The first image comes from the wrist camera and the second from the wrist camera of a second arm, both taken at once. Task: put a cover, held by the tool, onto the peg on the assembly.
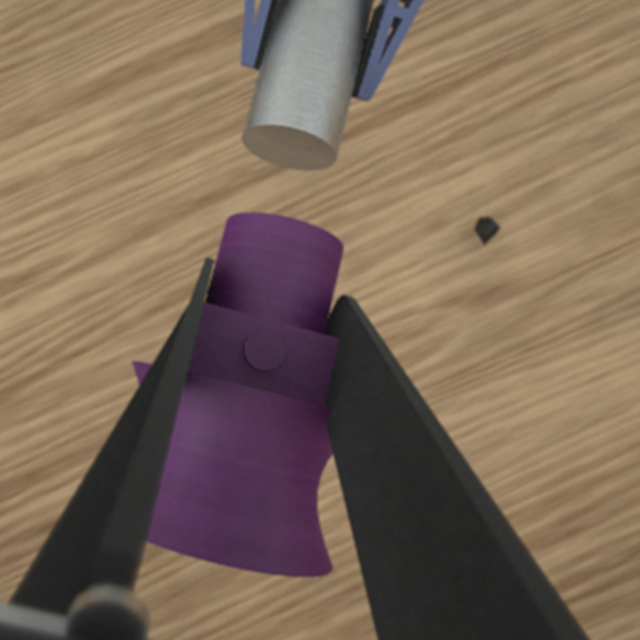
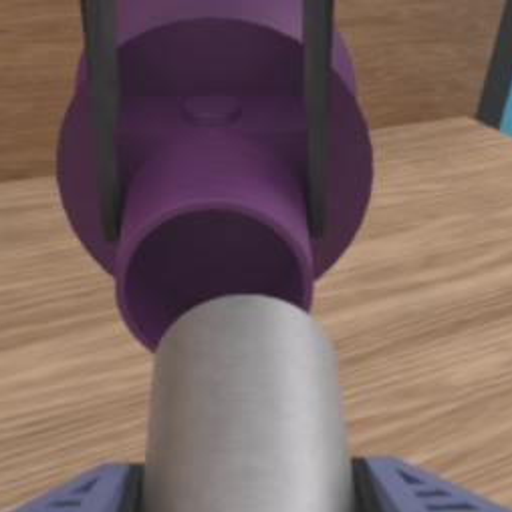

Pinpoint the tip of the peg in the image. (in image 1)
(288, 149)
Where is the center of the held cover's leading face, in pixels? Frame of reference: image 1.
(284, 235)
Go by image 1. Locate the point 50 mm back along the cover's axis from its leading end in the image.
(237, 427)
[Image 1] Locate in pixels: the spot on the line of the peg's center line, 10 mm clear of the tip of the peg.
(280, 183)
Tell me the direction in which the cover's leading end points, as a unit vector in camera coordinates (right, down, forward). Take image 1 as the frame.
[0.24, -0.95, 0.19]
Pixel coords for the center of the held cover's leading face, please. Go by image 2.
(214, 291)
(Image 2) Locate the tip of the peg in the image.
(245, 374)
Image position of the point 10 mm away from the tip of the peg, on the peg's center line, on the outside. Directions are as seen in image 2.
(244, 336)
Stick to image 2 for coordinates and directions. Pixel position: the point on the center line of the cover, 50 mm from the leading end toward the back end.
(215, 157)
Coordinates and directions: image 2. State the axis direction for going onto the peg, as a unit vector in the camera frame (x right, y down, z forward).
[0.03, 0.63, -0.78]
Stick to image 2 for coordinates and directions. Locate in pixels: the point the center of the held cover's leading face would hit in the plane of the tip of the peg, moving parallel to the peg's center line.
(213, 374)
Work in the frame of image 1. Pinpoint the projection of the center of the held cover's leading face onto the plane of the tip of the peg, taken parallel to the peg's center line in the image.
(304, 153)
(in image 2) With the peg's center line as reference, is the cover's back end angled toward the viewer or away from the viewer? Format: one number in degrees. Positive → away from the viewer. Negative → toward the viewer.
0
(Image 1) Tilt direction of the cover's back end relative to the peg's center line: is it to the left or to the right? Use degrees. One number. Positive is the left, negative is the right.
0
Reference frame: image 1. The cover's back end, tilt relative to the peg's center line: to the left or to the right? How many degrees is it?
0°
